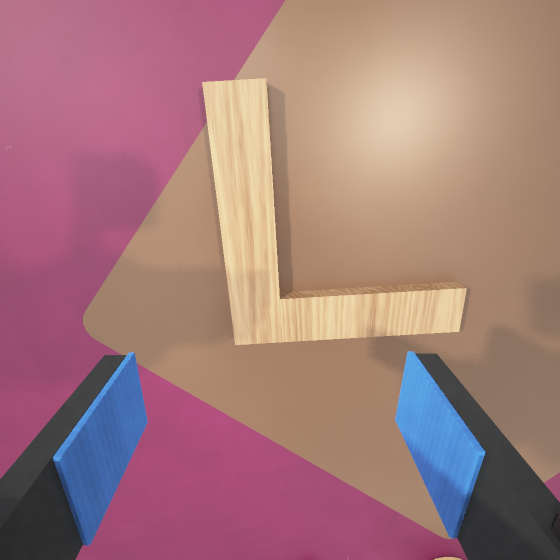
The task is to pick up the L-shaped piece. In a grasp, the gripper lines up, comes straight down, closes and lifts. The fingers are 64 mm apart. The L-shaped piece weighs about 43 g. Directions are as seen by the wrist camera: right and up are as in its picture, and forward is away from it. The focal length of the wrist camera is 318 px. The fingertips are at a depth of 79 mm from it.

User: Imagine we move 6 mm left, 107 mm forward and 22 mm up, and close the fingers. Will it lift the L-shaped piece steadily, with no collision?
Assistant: No.
